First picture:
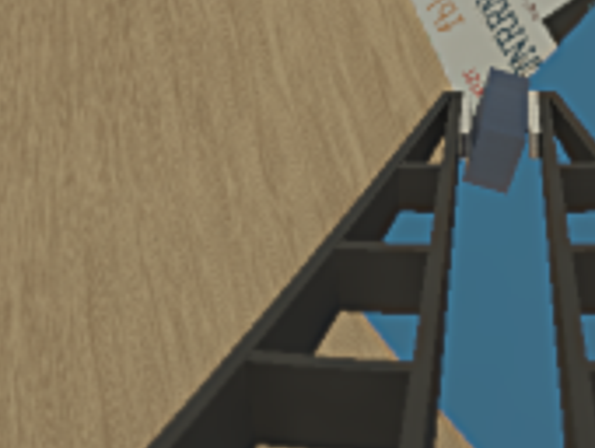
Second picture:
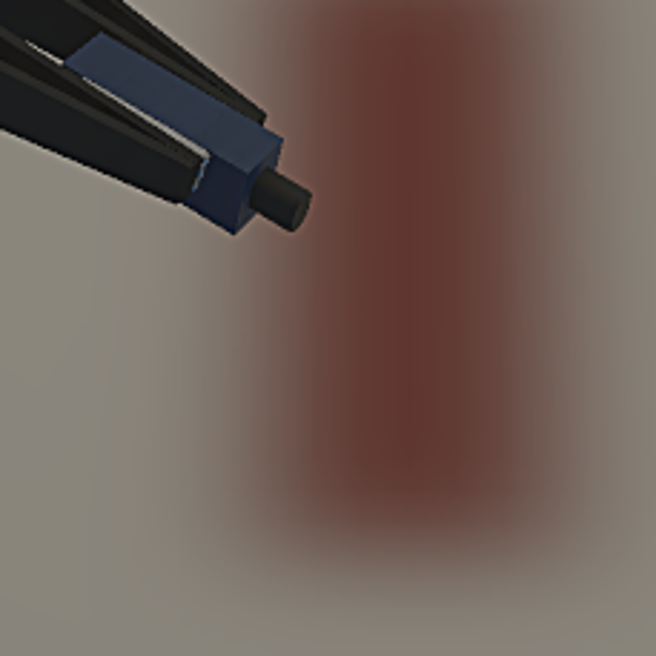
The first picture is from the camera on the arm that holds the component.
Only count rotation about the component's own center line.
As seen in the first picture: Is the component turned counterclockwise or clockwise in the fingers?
clockwise
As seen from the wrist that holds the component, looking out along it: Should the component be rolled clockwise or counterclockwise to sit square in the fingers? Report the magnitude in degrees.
17° counterclockwise
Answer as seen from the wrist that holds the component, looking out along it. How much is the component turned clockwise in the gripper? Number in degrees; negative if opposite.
17
